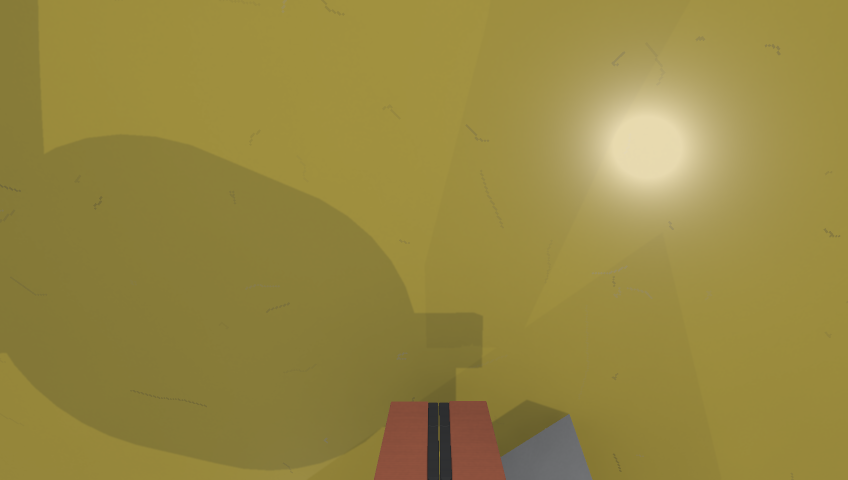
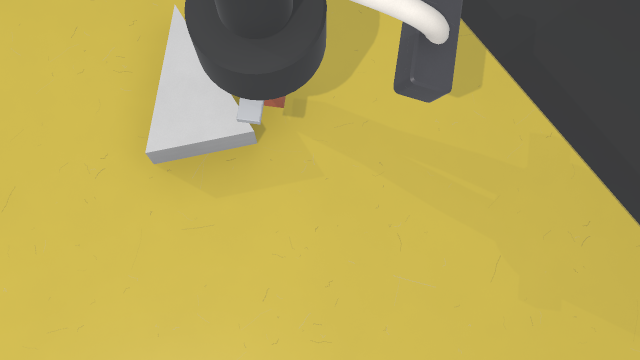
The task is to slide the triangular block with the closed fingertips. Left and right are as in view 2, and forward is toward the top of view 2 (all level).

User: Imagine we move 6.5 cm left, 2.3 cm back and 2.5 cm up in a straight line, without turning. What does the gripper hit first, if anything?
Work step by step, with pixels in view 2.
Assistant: Path of the gripper's tip: (270, 91) to (170, 111)
Height above the table: 1.6 cm to 4.0 cm
After 1.2 cm, a finger hits the triangular block at (235, 103).
Answer: The triangular block
